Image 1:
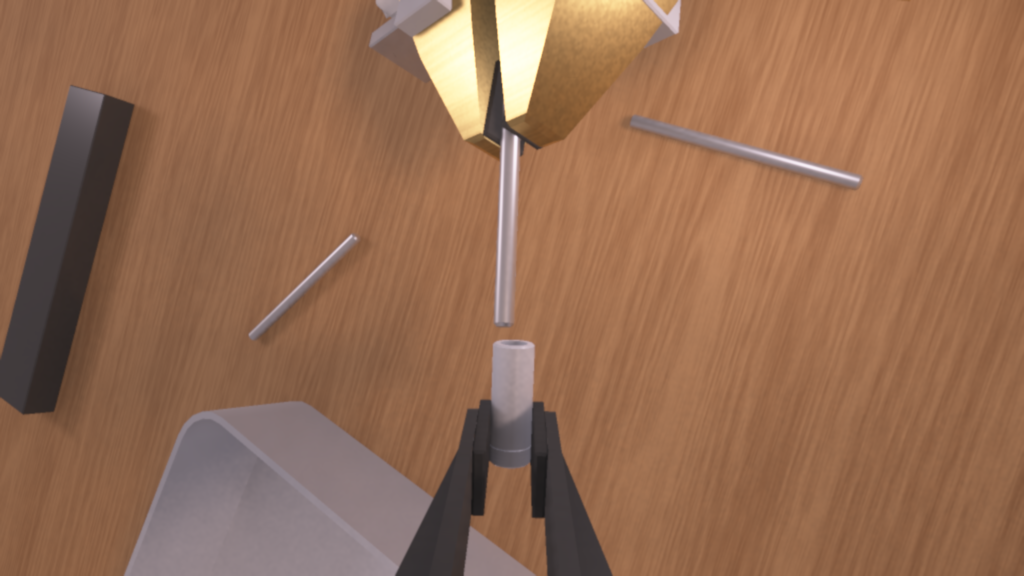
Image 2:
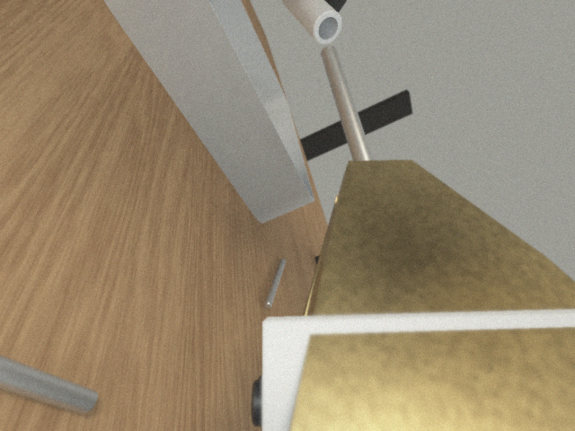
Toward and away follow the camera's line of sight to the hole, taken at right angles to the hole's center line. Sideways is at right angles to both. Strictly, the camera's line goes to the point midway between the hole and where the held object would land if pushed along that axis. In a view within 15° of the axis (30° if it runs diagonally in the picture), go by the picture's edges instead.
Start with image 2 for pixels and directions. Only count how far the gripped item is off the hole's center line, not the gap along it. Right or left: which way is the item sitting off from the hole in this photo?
left
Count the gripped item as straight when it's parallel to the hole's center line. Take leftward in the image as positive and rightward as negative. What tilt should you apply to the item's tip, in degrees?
16°
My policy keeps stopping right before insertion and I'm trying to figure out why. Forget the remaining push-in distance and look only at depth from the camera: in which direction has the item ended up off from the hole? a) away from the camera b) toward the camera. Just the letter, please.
a
